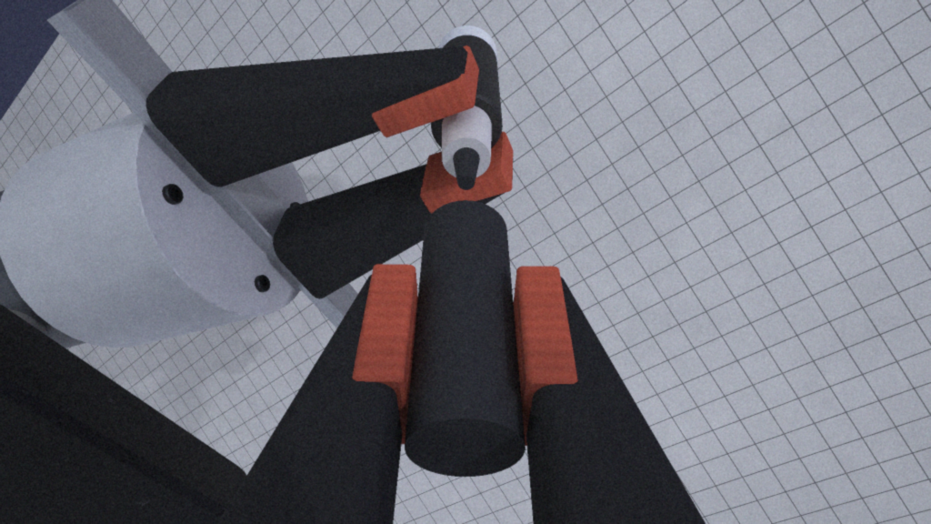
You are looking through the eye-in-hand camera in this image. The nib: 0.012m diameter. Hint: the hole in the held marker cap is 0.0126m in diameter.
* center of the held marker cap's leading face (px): [465, 232]
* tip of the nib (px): [466, 183]
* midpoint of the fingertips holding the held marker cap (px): [465, 300]
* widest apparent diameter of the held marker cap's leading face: 83 px
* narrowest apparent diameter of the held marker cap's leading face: 63 px
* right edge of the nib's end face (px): [474, 183]
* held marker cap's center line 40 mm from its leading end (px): [465, 413]
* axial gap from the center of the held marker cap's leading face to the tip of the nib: 11.7 mm
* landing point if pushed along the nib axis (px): [465, 197]
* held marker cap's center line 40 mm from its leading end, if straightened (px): [463, 413]

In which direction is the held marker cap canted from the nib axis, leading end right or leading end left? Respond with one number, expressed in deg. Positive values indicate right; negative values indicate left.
0

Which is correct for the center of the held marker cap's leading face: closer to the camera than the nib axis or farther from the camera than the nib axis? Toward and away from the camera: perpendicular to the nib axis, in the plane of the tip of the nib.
farther

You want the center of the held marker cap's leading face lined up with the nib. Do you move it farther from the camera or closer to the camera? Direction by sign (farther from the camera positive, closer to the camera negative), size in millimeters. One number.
-3.7
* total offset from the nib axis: 3.7 mm
